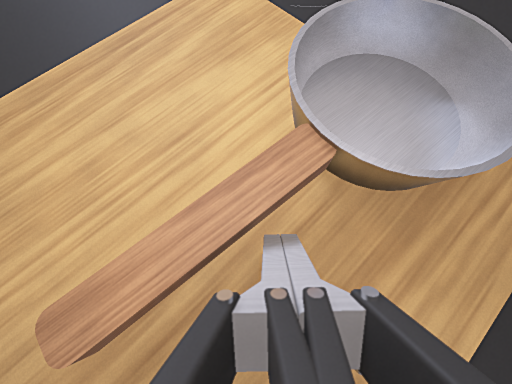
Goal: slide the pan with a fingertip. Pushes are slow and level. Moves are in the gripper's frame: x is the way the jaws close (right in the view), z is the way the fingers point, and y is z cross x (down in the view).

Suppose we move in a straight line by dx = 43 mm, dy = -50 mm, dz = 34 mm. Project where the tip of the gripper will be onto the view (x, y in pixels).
(348, 143)

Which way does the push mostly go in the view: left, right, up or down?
up

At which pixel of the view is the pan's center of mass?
(369, 112)

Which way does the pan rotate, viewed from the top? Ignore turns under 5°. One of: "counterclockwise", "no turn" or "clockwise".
no turn

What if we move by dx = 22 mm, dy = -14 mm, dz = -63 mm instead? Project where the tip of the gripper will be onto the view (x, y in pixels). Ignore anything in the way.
(423, 347)
